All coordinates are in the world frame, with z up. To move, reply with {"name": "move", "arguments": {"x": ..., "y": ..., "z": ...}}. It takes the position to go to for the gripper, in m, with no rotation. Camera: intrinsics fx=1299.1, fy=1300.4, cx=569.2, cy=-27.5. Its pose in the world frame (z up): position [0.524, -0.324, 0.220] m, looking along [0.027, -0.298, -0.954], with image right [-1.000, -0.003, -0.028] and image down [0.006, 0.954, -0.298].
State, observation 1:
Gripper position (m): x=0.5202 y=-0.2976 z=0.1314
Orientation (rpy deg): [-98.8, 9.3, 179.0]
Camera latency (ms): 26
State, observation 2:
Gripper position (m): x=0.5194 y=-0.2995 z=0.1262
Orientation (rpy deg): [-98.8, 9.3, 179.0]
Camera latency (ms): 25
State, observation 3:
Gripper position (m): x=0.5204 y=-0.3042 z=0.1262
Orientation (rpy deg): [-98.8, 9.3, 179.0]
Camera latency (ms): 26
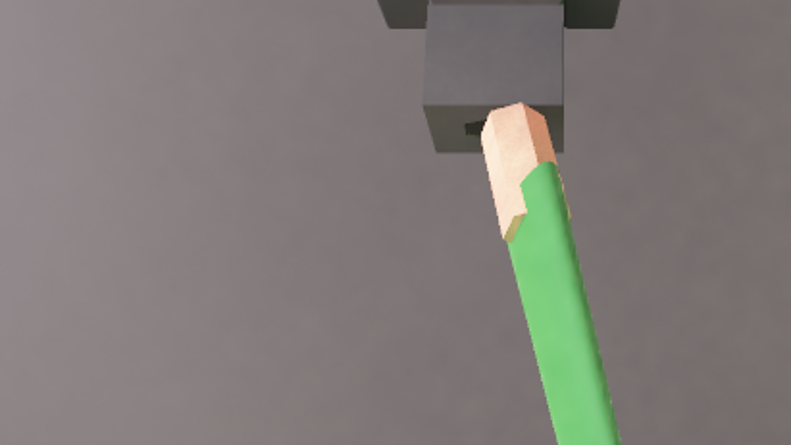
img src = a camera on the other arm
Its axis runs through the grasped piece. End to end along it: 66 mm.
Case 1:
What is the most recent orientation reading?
[-98.8, 9.3, 179.0]
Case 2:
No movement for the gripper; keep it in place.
{"name": "move", "arguments": {"x": 0.5204, "y": -0.3042, "z": 0.1262}}
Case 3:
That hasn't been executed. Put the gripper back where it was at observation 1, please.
{"name": "move", "arguments": {"x": 0.5202, "y": -0.2976, "z": 0.1314}}
